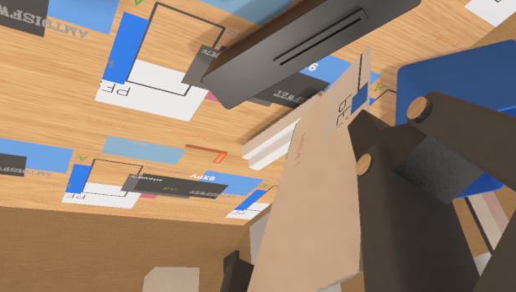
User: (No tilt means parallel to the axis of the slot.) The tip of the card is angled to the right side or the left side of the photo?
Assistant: It is angled to the right side.

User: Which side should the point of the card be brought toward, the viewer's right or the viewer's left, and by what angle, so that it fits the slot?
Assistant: The viewer's left, 5°

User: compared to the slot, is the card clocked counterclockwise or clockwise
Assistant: counterclockwise

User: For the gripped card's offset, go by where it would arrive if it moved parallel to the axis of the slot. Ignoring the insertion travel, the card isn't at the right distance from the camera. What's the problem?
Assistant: It's too close to the camera.

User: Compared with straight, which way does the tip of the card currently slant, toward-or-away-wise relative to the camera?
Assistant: Toward the camera

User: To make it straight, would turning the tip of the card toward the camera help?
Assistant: No

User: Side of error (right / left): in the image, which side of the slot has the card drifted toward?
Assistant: Right
